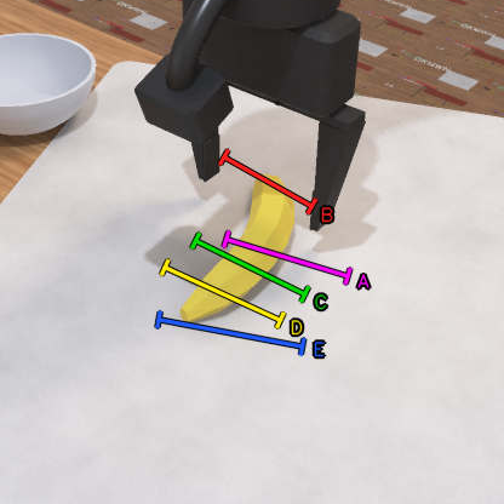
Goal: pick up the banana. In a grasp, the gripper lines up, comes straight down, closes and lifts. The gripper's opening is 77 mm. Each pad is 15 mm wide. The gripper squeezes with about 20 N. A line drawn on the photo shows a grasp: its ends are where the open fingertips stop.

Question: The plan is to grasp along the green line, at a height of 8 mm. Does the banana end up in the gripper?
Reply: Yes.
